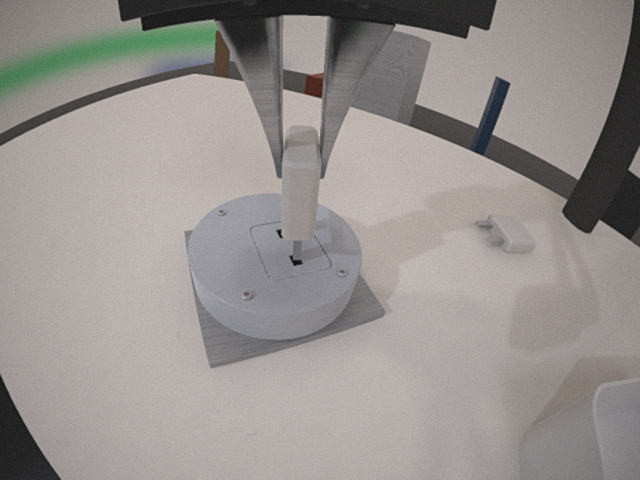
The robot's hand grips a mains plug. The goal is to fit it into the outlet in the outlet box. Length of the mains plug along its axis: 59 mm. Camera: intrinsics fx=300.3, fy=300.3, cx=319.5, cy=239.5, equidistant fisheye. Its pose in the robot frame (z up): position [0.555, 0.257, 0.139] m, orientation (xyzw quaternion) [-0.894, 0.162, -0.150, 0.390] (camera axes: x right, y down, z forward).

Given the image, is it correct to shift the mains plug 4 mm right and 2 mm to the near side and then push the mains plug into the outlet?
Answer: No. That move goes the wrong way. Tilt the mains plug's top 3° right, pivoting on its lower end. Roll it 21° counterclockwise, as seen from its top. Move the mains plug 4 mm left and 2 mm to the near side. Then push it straight in.
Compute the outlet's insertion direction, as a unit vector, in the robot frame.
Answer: [0.00, 0.00, -1.00]
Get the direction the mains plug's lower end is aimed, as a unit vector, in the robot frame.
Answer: [0.06, 0.00, -1.00]
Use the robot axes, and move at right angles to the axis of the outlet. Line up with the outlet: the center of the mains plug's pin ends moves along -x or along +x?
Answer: -x
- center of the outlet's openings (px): (288, 246)
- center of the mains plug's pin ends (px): (296, 241)
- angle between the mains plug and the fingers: 7°
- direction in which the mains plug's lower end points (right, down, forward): [-0.08, 0.74, 0.67]
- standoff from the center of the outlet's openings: 2 mm
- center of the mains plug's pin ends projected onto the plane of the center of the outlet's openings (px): (296, 244)
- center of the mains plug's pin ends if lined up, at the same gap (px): (289, 243)
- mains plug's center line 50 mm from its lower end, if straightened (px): (307, 158)
